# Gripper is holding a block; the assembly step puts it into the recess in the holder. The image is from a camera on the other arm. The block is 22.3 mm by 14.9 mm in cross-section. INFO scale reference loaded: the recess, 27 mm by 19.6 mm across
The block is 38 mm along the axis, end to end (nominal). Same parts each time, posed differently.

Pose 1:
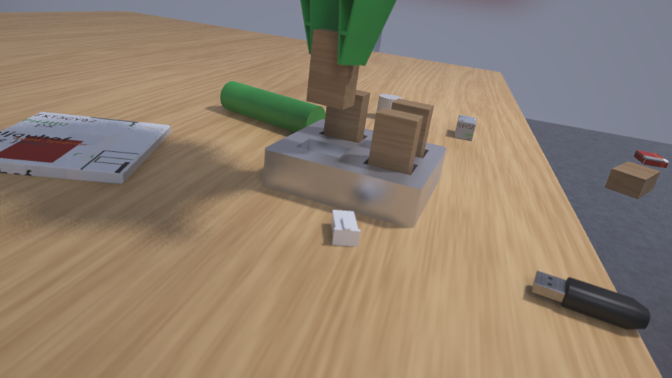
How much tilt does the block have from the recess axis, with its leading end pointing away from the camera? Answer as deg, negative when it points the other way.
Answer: 0
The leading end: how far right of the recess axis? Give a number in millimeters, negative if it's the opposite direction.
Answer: +0.6
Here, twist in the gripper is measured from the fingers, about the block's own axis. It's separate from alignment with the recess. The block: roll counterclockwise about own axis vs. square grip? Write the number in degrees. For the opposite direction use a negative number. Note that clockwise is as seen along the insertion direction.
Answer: +30
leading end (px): (330, 103)
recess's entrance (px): (323, 147)

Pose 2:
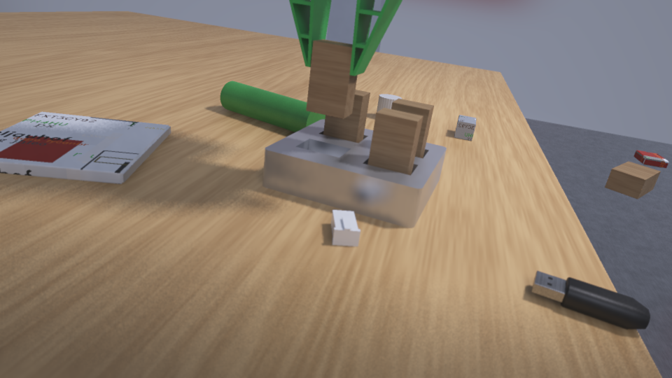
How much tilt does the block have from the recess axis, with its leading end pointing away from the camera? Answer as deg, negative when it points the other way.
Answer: 0
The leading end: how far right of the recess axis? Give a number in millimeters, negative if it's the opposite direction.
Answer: +0.7
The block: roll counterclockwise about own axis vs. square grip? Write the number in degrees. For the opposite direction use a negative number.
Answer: +2
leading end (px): (329, 112)
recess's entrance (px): (323, 147)

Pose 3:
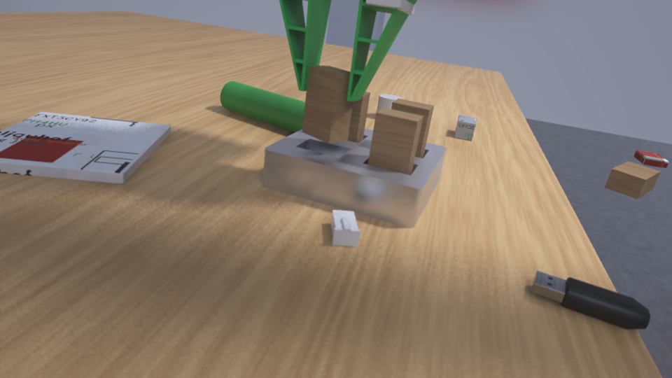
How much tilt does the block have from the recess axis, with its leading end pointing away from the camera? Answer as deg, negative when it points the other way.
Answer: 0
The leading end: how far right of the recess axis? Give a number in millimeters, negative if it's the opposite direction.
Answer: -0.2
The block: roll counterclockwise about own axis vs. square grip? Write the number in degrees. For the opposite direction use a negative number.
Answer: -23
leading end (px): (324, 136)
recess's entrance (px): (323, 147)

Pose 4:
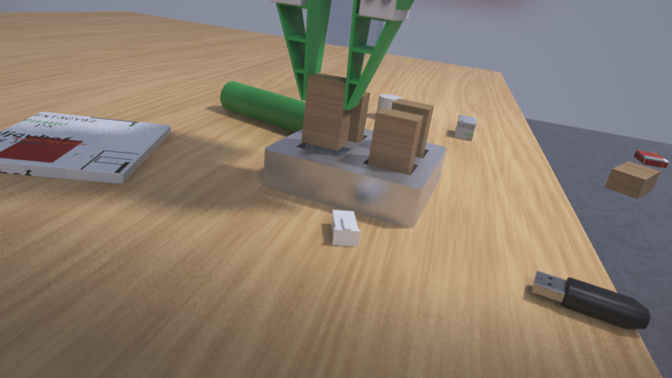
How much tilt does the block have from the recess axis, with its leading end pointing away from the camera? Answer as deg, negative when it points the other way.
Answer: 0
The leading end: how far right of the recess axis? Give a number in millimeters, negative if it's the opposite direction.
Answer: 0.0
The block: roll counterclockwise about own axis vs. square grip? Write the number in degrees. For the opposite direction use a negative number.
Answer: 0
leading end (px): (324, 143)
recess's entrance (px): (323, 147)

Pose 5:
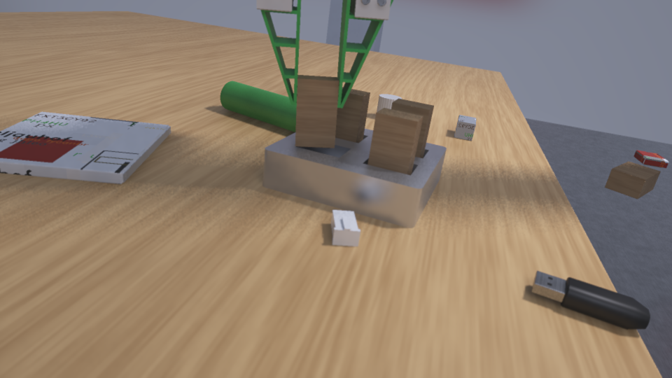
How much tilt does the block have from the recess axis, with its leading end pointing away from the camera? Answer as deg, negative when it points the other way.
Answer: -2
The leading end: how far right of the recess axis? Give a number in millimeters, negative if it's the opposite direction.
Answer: -5.6
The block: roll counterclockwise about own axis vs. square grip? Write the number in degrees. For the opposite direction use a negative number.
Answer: 0
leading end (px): (314, 143)
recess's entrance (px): (323, 147)

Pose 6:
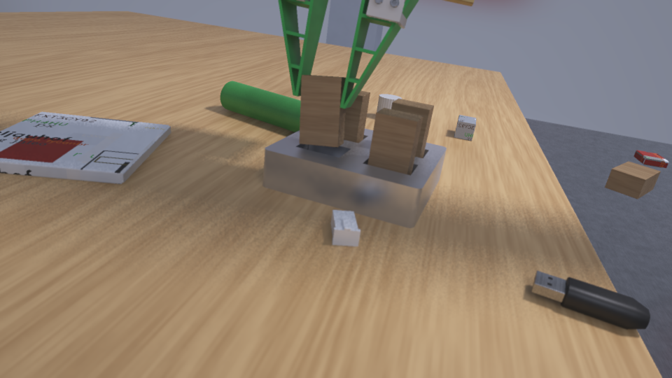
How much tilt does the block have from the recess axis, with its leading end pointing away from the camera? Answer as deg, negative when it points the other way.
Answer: -9
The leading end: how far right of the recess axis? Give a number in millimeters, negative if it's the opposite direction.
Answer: -1.5
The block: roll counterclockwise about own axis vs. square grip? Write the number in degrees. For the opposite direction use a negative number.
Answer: -1
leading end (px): (321, 143)
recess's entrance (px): (323, 147)

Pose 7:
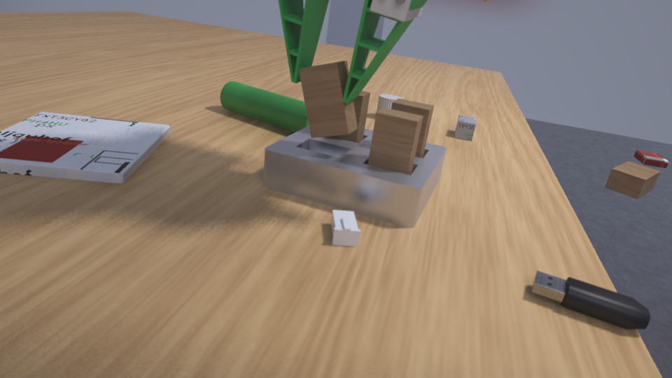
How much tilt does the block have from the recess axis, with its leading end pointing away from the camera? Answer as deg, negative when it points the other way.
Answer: -7
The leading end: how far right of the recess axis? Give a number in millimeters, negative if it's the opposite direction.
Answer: +5.1
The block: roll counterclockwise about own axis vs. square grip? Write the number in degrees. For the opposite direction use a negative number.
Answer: -1
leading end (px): (334, 133)
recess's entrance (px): (323, 147)

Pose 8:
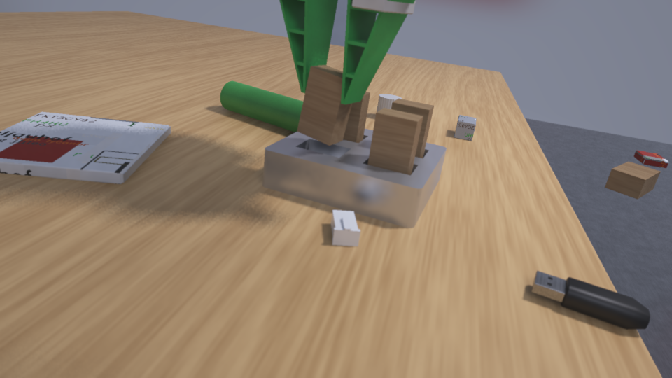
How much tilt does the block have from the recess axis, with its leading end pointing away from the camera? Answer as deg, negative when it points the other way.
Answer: +2
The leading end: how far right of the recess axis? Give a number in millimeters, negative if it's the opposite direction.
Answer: -3.0
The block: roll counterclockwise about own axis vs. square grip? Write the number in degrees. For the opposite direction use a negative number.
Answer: +4
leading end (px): (319, 136)
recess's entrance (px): (323, 147)
